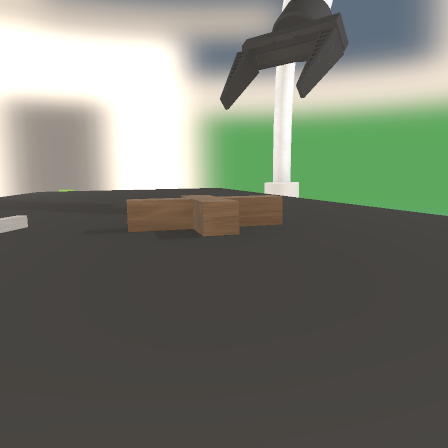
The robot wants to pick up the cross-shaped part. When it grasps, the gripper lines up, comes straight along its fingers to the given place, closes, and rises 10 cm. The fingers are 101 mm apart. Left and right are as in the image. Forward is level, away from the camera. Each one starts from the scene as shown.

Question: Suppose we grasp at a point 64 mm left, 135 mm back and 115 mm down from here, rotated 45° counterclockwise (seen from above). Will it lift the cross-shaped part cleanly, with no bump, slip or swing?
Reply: Yes

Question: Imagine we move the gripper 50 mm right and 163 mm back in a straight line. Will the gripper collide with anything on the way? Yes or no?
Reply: No

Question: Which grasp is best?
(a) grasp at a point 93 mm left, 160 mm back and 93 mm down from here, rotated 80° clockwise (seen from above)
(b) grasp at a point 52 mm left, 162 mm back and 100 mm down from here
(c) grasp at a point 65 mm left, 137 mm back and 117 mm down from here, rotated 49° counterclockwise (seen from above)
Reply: (c)
